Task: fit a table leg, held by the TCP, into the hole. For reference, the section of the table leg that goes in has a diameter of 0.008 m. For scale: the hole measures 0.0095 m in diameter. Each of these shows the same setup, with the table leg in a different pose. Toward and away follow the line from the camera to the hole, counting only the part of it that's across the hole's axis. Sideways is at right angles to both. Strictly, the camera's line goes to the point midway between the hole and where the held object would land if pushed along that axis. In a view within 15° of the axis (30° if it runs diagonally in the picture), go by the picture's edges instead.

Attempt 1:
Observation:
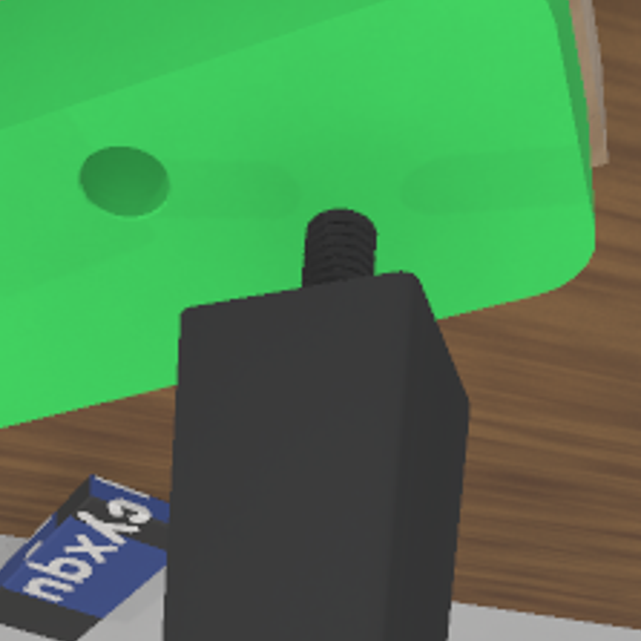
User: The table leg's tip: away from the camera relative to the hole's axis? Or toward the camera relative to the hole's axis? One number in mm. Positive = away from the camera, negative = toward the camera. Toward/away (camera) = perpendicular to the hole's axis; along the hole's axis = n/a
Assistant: 0.5
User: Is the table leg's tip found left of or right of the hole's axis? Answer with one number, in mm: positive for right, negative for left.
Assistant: 23.3
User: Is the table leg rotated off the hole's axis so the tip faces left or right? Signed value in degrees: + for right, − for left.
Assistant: 4.2
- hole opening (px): [125, 184]

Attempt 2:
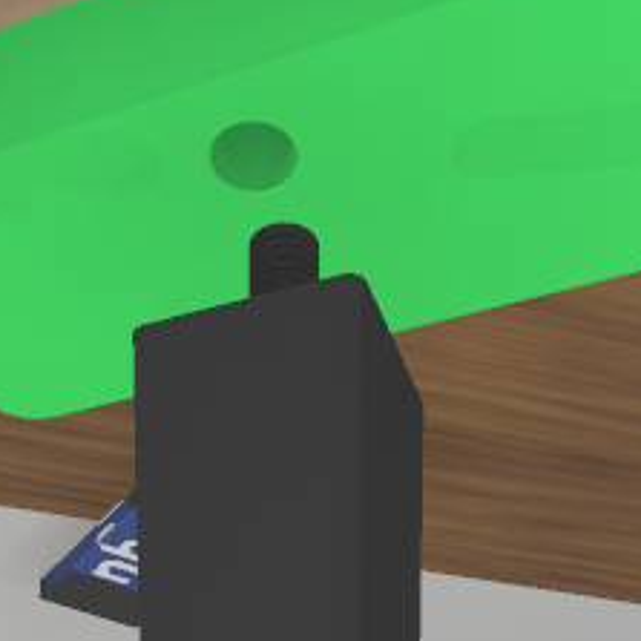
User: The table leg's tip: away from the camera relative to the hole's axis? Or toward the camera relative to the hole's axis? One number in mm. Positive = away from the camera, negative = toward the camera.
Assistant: 1.7
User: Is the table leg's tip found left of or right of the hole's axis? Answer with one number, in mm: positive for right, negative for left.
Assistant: 3.4
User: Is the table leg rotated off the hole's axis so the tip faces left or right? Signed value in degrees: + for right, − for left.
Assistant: -0.2
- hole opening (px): [253, 159]

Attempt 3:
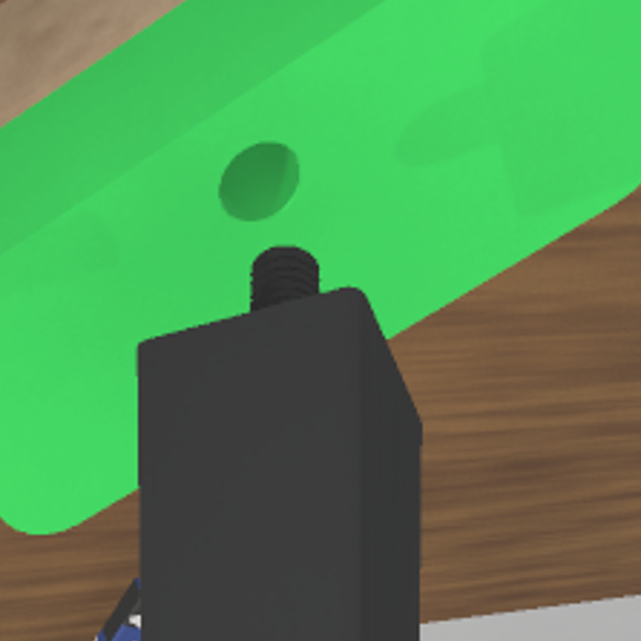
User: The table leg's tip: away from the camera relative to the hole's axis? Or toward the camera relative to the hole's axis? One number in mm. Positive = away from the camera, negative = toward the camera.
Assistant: 2.3
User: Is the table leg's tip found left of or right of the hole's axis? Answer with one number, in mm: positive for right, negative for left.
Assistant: -1.6
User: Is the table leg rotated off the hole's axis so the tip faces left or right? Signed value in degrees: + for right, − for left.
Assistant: 21.1
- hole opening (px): [260, 184]

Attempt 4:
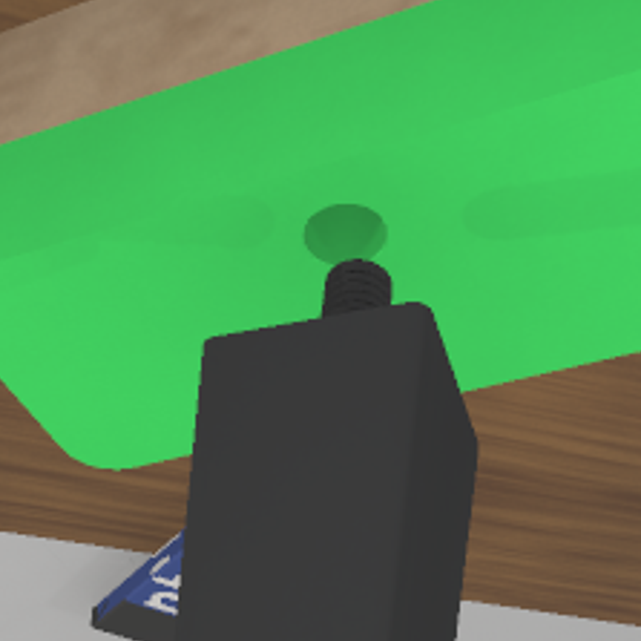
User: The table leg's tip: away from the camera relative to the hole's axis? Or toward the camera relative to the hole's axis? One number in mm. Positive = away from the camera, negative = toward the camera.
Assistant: -1.0
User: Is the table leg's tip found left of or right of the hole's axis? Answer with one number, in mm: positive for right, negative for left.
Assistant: 1.5
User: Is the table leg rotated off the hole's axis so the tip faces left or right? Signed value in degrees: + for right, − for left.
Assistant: 6.0
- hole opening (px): [345, 237]

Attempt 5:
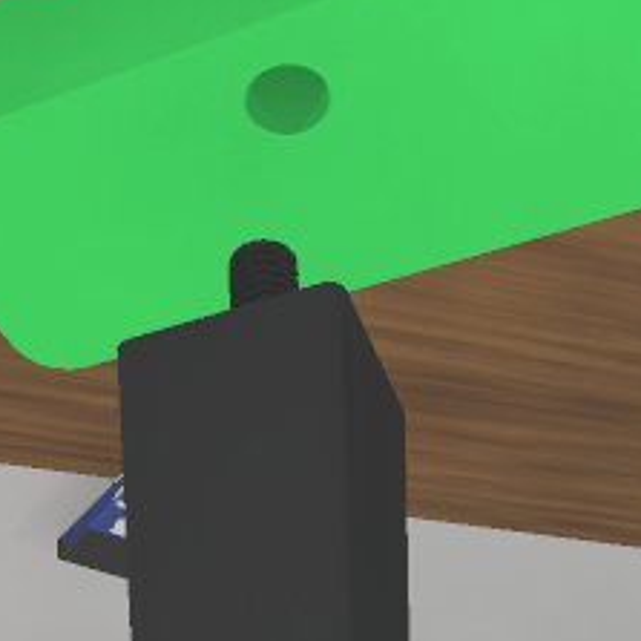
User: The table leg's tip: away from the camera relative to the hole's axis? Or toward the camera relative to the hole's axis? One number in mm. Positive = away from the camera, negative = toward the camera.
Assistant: 0.6
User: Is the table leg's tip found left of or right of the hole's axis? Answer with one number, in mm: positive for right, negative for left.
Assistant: -3.5
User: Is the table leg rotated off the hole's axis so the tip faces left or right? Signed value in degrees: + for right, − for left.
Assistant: 0.0
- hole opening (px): [288, 102]

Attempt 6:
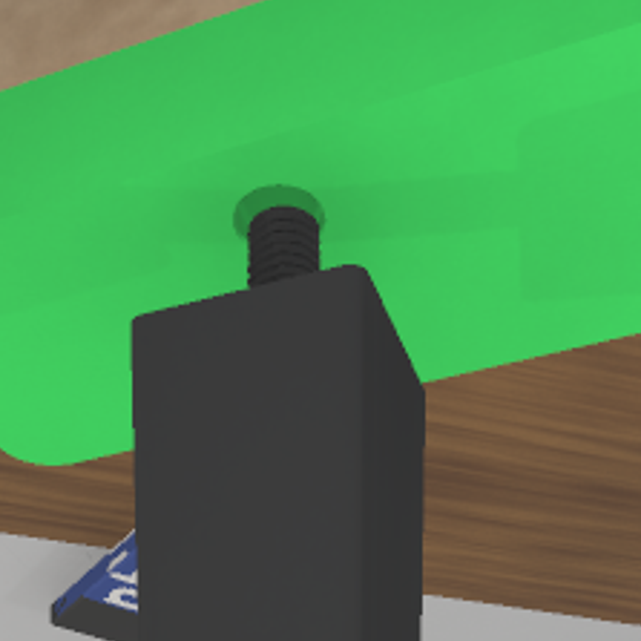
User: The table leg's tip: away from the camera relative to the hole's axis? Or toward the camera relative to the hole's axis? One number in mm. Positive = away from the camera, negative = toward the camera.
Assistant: -0.2
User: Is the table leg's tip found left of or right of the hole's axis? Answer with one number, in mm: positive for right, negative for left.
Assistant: 0.5
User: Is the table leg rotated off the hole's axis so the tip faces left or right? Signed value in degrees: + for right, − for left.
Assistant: -0.2
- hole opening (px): [279, 221]
